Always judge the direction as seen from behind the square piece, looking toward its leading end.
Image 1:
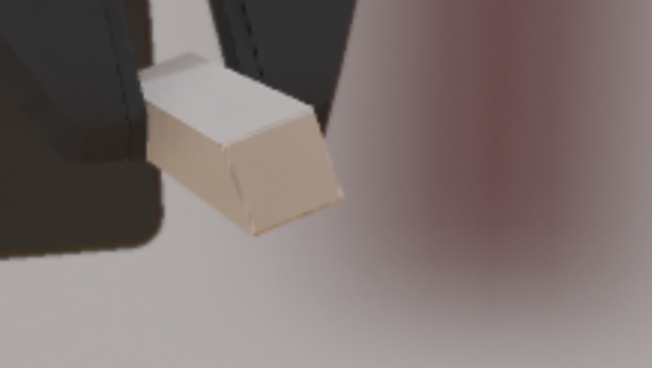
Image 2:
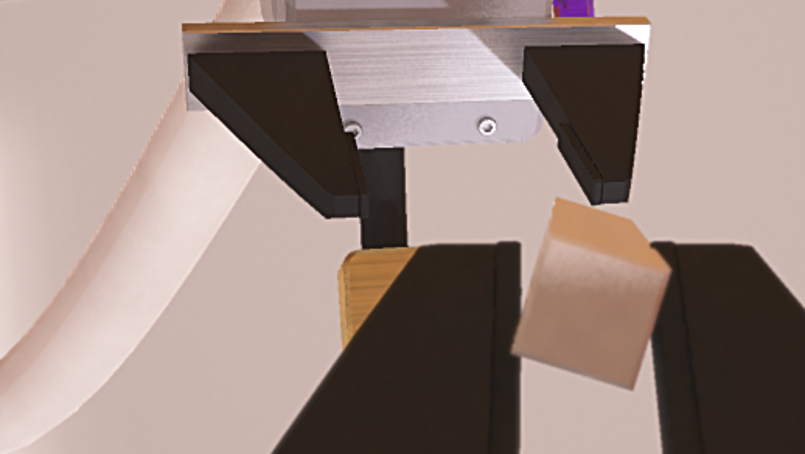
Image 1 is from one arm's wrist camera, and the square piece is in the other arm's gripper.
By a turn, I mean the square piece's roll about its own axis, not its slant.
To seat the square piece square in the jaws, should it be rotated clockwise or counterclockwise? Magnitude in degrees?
Counterclockwise, 17°
